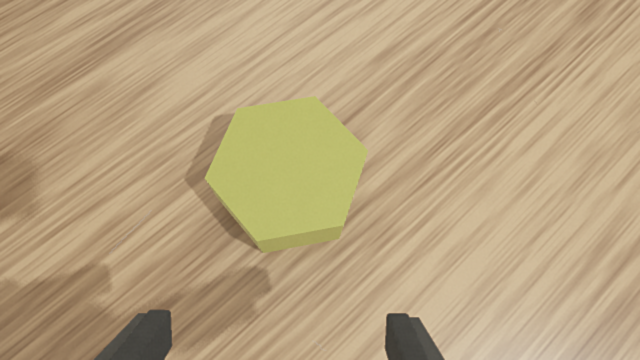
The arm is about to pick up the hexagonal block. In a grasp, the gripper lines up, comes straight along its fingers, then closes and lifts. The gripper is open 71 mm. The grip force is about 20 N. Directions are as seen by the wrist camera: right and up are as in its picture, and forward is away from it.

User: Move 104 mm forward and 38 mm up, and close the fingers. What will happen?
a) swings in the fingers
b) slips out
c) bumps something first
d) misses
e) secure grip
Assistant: c

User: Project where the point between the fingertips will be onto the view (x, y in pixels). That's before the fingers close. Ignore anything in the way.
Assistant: [295, 201]

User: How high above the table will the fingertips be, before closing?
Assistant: 14 mm
